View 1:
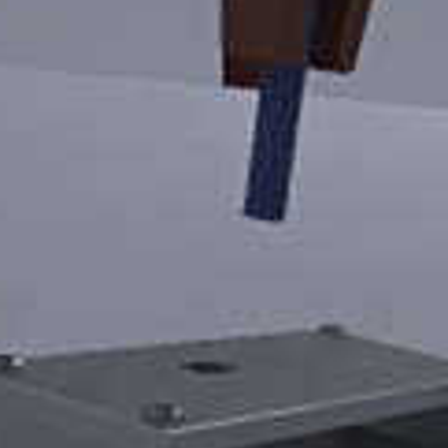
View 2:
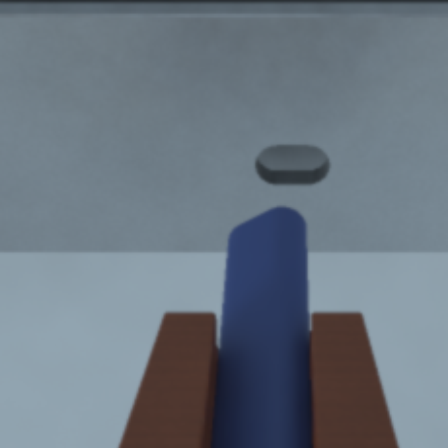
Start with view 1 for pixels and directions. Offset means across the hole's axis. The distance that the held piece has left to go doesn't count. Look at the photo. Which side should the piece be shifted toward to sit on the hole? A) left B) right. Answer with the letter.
A
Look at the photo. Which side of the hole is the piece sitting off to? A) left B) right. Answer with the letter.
B
